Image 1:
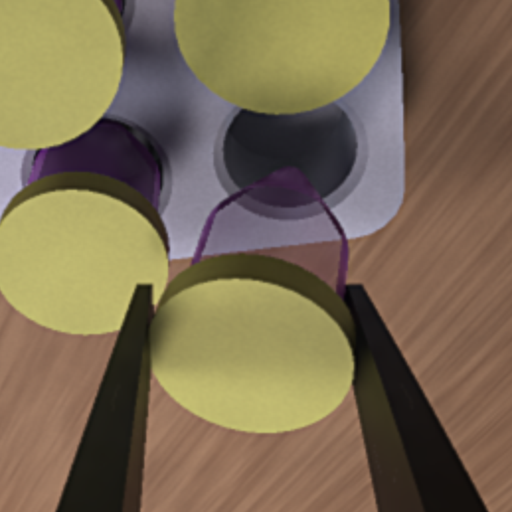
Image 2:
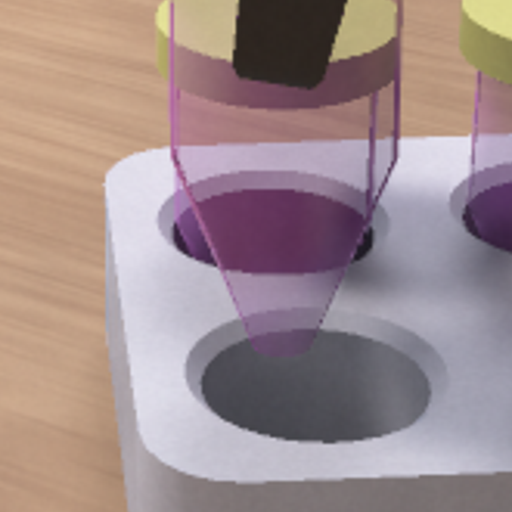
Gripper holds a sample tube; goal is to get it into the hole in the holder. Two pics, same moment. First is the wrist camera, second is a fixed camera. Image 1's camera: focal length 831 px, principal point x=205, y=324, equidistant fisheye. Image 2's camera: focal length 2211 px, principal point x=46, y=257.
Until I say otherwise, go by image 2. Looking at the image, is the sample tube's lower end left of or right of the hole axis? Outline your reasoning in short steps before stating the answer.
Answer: Tip at x=281, y=347, hole at x=315, y=371
Gap along the axis ≈ 3.0 mm
Pushed straight in, it lands at x=280, y=369
Its miss has a component of 35.0 px left
Scale that way ≈ 8.33 px/mm
Offset = 35.0 / 8.33 = 4.2 mm
=> Left
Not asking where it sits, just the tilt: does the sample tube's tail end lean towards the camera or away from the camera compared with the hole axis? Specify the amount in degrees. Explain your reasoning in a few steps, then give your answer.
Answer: Tip at x=281, y=347
30 mm back along its center line: x=284, y=104
If it were straight, that would be at x=288, y=120
The difference has a component of 21.1 px away from the camera
At about 3.57 px/mm, that's 21.1 / 3.57 = 5.9 mm
Its tail end leans asin(5.9 / 30) = 11° that way, so its tip points towards the camera
=> 11° away
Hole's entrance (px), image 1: x=291, y=155
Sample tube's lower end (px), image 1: x=290, y=180
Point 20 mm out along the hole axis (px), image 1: x=300, y=208
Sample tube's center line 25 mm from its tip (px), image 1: x=273, y=253
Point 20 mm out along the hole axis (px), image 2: x=321, y=224
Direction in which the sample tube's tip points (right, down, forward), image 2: [0.02, 0.96, 0.29]
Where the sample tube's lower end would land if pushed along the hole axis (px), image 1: x=288, y=173
